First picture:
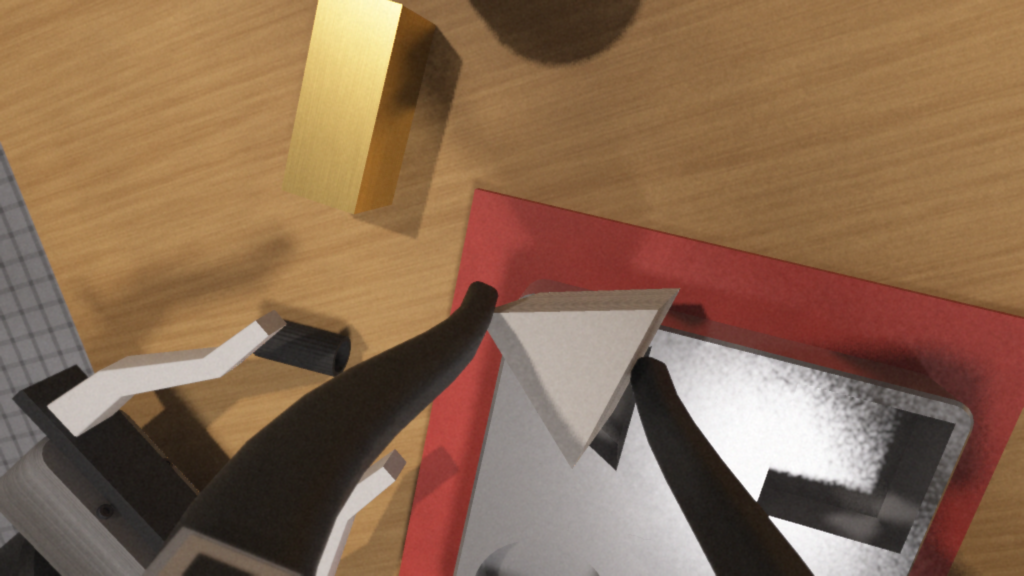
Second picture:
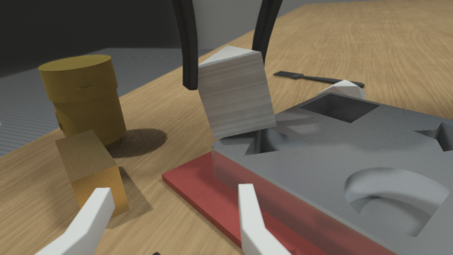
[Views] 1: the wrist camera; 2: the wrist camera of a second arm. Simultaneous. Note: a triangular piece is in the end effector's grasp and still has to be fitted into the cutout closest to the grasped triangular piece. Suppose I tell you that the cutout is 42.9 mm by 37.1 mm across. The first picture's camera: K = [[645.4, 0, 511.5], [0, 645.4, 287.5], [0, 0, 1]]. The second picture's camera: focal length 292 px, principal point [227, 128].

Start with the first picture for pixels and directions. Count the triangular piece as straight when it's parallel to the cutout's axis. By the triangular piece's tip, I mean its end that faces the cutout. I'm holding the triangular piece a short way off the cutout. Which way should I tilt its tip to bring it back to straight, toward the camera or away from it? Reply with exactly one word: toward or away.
toward
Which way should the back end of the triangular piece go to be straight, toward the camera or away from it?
Away from the camera, by 6°.
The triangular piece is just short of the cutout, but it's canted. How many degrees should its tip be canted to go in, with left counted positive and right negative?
+10°
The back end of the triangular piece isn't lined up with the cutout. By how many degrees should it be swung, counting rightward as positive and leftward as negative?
+10°
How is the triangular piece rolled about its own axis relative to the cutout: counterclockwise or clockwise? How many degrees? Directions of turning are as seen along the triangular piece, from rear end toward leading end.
12 degrees clockwise
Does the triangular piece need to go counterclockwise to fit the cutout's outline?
Yes
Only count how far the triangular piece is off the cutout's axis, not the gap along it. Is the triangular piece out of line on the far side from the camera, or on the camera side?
On the camera side, 24.1 mm.
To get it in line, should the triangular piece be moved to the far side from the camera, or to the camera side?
To the far side from the camera, 24.1 mm.
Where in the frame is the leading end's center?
[609, 330]
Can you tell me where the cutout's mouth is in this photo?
[594, 399]
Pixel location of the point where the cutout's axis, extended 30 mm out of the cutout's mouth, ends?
[587, 442]
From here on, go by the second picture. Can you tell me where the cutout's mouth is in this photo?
[272, 141]
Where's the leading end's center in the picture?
[244, 123]
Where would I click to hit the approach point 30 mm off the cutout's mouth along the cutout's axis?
[272, 96]
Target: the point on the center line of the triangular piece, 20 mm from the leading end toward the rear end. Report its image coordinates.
[237, 97]
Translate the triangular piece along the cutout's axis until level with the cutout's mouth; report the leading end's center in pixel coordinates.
[244, 130]
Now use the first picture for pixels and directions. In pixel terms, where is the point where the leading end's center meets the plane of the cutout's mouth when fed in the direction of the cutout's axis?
[610, 326]
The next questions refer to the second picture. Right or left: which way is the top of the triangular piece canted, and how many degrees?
Left, 11 degrees
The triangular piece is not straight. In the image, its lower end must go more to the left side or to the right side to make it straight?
left
